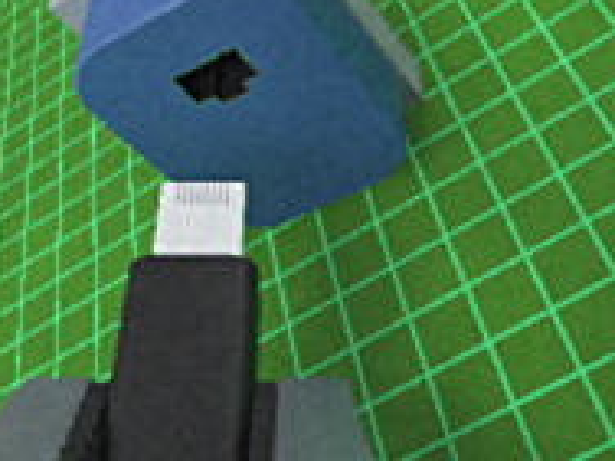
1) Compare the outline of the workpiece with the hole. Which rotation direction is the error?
Clockwise
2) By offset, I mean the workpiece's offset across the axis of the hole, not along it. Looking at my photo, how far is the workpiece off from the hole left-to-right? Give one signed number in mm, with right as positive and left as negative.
-0.9 mm
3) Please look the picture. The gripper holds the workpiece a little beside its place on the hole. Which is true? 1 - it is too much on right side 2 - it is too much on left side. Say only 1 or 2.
2
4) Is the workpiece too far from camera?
Yes
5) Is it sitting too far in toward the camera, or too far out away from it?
Too far out away from it
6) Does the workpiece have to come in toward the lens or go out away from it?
in
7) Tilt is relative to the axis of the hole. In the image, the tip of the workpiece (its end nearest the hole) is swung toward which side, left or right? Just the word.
right
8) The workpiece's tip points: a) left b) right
b
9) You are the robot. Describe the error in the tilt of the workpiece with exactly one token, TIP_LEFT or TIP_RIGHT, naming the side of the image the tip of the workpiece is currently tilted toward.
TIP_RIGHT
